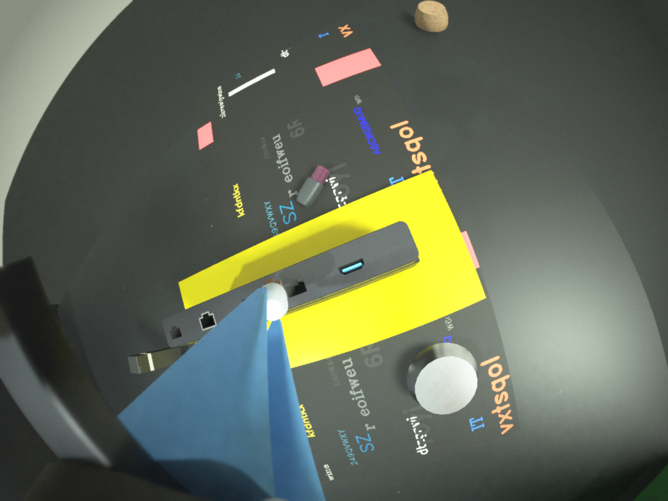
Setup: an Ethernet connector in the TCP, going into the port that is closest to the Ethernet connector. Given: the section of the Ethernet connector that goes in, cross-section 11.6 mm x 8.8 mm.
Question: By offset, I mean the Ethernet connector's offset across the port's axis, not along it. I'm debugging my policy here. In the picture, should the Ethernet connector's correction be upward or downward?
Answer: Downward
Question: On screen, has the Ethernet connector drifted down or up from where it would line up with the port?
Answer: Up
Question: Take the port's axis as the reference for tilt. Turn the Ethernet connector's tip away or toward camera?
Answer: toward
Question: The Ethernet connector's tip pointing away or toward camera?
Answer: away
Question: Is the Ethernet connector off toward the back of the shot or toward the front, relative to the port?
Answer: Toward the back
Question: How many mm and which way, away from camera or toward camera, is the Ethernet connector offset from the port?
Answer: 10.2 mm away from the camera.
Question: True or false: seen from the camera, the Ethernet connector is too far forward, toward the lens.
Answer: False
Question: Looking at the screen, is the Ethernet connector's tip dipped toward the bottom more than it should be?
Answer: No
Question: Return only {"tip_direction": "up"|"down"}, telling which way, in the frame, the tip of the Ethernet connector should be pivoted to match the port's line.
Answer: {"tip_direction": "down"}
